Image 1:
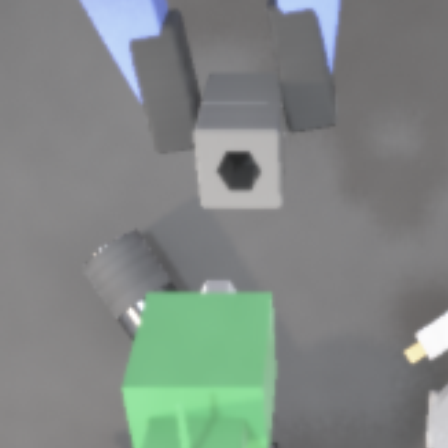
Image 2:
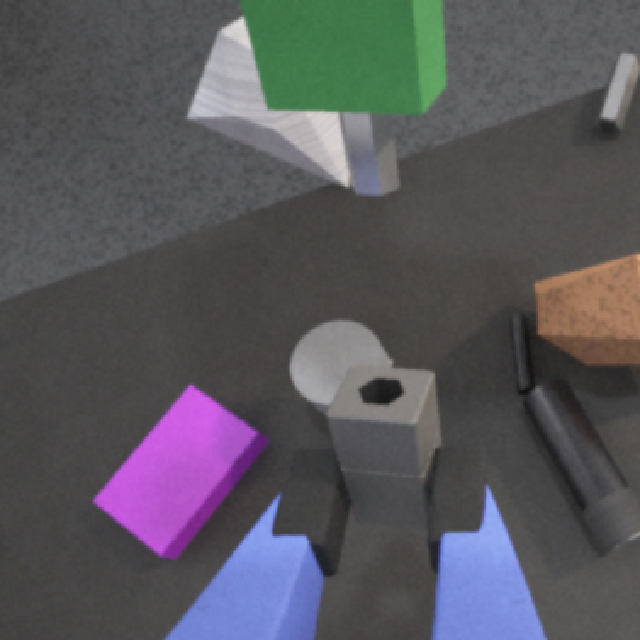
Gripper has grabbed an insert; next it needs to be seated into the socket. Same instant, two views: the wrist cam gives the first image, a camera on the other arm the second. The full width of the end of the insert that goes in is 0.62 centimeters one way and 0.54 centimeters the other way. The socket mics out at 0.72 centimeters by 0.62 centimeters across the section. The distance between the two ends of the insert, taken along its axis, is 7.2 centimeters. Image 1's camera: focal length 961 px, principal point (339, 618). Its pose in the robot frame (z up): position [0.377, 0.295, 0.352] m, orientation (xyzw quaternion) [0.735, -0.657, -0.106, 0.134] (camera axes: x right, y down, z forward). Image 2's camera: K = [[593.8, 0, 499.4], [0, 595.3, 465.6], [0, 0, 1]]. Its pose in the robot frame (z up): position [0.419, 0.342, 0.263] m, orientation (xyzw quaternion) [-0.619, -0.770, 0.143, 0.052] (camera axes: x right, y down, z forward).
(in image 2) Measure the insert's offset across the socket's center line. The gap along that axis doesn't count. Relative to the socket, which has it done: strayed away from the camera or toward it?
away

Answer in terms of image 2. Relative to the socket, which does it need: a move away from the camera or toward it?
toward

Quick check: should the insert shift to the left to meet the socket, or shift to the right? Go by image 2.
It should shift to the left.

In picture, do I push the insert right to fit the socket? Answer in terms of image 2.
No
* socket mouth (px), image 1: (239, 171)
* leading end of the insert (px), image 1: (219, 296)
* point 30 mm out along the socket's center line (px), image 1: (223, 266)
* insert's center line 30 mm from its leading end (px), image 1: (198, 423)
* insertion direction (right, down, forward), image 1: [0.00, -0.75, 0.66]
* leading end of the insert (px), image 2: (375, 187)
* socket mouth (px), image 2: (381, 391)
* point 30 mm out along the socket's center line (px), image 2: (340, 174)
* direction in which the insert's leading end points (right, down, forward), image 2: [0.01, 0.71, 0.71]
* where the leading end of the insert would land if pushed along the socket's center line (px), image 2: (402, 365)
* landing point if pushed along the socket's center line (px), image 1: (233, 212)

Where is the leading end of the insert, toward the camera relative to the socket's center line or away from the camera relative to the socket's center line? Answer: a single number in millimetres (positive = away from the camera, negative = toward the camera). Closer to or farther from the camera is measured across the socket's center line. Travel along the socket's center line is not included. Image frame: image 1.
7

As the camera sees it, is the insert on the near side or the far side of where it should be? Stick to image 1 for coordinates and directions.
the far side
